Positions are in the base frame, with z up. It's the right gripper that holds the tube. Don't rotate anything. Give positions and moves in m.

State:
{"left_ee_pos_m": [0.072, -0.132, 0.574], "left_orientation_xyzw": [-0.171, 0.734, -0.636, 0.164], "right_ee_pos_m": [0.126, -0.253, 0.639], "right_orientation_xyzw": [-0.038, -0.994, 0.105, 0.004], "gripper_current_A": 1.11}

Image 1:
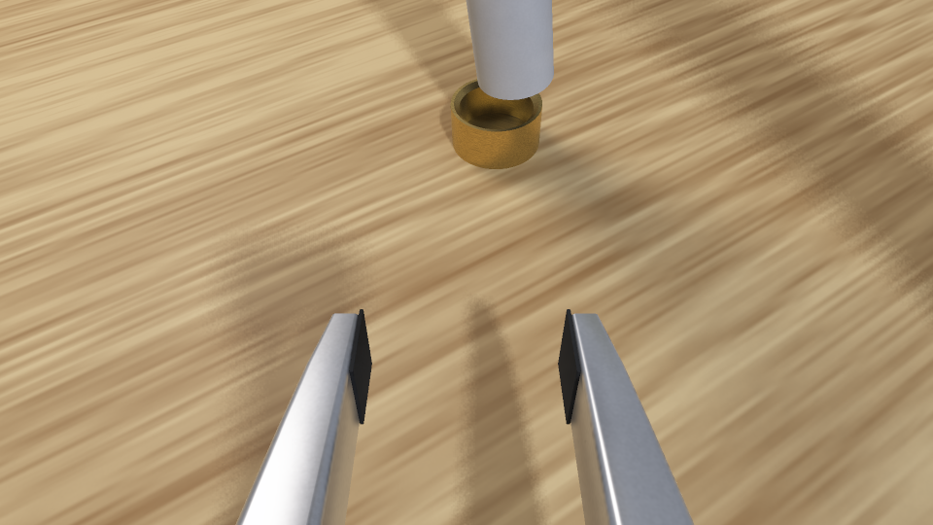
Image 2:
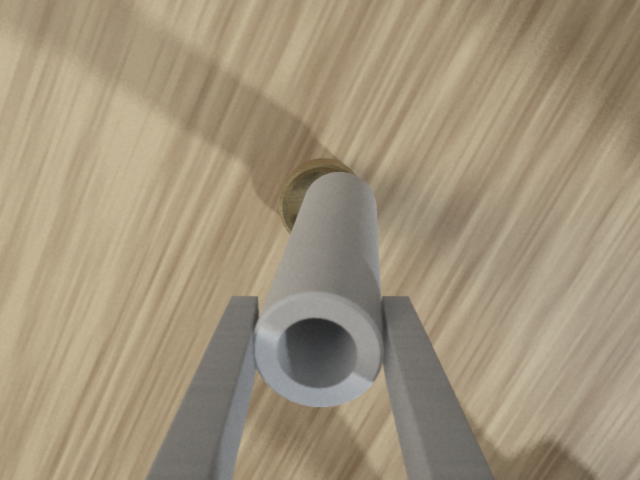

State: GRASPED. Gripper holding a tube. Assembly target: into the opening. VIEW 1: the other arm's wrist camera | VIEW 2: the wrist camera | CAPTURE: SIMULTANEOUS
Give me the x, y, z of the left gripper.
[0.072, -0.132, 0.574]
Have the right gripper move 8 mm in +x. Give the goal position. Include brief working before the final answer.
Now at [0.126, -0.253, 0.639]
Move by [0.008, 0.000, 0.000]
x: 0.126 + 0.008 = 0.134
y: -0.253 + 0.000 = -0.253
z: 0.639 + 0.000 = 0.639
So: [0.134, -0.253, 0.639]
